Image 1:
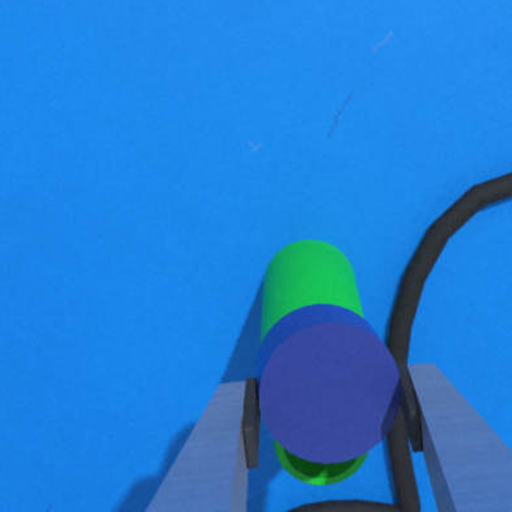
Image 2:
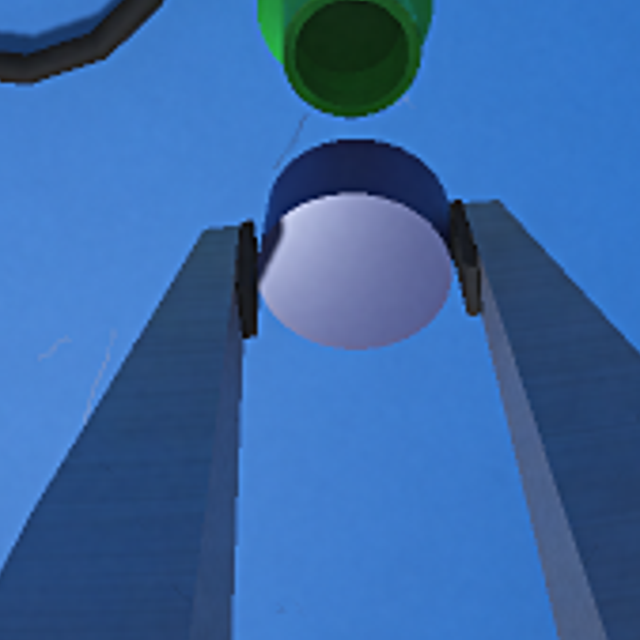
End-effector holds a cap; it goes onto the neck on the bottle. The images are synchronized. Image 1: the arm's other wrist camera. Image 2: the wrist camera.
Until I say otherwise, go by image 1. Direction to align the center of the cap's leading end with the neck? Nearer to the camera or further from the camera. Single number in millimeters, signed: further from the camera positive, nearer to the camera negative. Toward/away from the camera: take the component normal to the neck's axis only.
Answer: 18.2
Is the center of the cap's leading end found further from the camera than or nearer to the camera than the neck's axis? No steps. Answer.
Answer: Nearer
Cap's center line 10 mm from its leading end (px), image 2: [355, 262]
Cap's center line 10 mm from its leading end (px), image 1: [328, 387]
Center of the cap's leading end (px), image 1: [320, 368]
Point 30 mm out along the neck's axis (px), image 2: [364, 146]
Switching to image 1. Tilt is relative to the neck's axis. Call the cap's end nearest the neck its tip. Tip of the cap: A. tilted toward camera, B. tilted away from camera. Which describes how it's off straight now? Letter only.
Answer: B
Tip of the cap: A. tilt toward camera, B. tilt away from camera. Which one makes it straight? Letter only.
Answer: A
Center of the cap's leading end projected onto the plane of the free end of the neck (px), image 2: [355, 188]
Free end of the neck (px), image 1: [322, 443]
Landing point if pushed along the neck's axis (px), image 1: [319, 348]
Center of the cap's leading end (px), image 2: [358, 215]
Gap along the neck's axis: 8.1 mm
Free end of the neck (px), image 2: [351, 53]
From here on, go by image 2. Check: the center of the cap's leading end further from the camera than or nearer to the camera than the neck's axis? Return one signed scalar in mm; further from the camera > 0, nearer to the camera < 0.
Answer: 18.2
